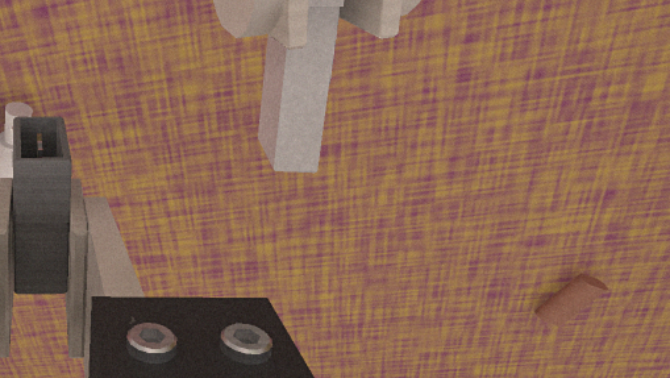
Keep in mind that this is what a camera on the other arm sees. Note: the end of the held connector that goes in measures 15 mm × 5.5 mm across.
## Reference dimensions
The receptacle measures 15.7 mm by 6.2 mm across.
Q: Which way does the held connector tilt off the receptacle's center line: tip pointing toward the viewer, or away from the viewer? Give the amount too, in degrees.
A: toward, 6.2°
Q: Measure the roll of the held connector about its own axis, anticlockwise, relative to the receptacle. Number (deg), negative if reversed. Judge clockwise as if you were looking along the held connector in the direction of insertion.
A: -11.8
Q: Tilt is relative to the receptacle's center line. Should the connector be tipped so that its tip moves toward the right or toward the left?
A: Its tip should move toward the left.
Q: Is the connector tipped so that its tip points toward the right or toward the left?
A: Its tip points toward the right.
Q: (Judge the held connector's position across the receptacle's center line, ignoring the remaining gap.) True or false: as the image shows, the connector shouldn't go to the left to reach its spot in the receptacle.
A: False
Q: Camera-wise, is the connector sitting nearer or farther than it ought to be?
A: nearer
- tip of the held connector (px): (284, 155)
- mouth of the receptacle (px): (40, 136)
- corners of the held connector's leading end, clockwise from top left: (257, 139), (295, 140), (317, 173), (273, 171)
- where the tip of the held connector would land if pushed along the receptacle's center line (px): (282, 166)
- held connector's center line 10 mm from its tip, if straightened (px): (297, 88)
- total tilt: 6.6°
